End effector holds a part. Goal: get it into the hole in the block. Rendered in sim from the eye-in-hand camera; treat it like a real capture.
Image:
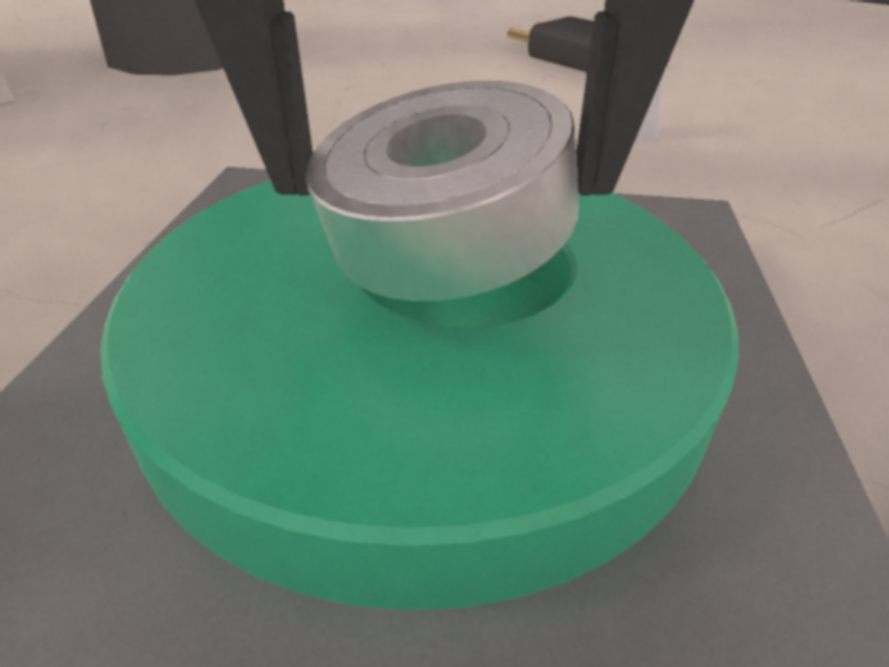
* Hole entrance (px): [463, 257]
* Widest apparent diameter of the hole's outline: 215 px
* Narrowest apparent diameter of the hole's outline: 116 px
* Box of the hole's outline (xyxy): [357, 207, 571, 323]
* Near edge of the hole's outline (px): [463, 323]
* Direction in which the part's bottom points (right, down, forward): [0.19, 0.70, 0.68]
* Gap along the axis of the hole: 11 mm
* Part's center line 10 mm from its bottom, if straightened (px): [454, 148]
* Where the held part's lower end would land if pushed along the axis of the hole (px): [451, 285]

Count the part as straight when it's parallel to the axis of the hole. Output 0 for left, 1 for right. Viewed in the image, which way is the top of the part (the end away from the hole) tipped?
0

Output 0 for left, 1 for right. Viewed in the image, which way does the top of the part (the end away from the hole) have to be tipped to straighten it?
1

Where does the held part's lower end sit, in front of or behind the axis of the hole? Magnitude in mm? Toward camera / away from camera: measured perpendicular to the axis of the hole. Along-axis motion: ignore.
In front, 8 mm

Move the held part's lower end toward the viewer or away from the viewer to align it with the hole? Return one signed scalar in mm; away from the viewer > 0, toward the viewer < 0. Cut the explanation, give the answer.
8

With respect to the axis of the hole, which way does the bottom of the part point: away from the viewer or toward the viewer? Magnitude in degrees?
Away, 5 deg
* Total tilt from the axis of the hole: 12 deg
